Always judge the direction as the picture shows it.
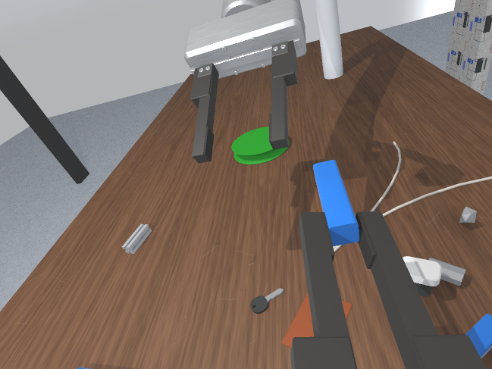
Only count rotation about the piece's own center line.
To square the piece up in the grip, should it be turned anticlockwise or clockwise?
clockwise
